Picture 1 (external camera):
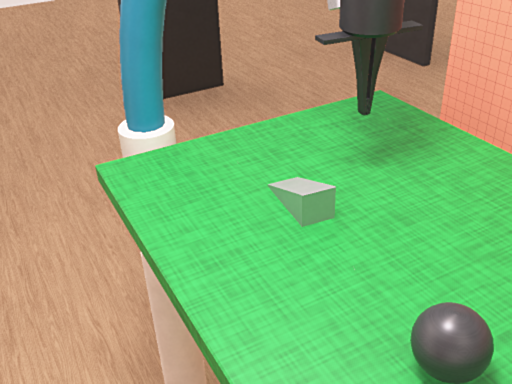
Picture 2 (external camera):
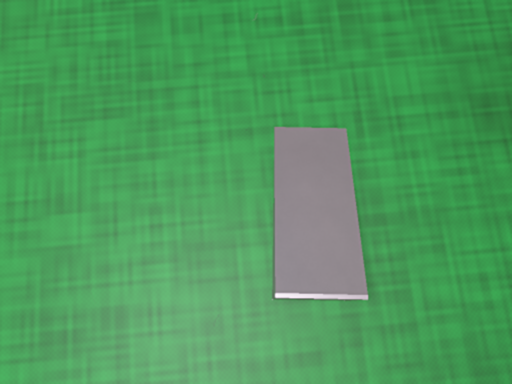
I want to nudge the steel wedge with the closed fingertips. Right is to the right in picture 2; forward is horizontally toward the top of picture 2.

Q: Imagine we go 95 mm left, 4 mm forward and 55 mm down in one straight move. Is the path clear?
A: Yes
